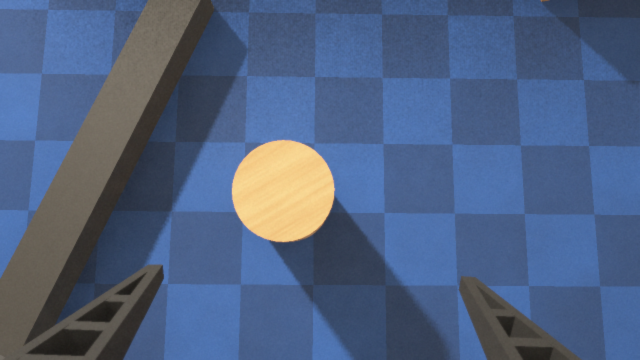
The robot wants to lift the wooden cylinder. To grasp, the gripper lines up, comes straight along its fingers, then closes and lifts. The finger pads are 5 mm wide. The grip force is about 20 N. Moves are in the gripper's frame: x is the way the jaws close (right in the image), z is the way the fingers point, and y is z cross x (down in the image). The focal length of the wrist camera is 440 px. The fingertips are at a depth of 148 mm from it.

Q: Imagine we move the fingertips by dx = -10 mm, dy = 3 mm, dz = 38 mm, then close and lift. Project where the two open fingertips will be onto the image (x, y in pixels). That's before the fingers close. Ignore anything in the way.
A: [171, 226] and [410, 235]

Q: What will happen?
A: The fingers miss it, and close on air.

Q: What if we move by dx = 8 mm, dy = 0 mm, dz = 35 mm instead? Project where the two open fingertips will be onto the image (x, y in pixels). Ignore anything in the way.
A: [210, 223] and [453, 232]

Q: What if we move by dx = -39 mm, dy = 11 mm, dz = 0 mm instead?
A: [52, 295] and [342, 306]

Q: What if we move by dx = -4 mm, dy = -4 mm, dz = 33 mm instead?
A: [180, 216] and [428, 226]

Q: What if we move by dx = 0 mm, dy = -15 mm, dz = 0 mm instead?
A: [159, 232] and [467, 244]

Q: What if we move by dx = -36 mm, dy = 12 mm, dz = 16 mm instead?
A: [86, 270] and [348, 280]

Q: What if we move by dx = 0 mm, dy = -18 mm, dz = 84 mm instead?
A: [217, 145] and [417, 153]

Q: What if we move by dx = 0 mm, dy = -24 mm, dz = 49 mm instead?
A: [197, 155] and [435, 165]
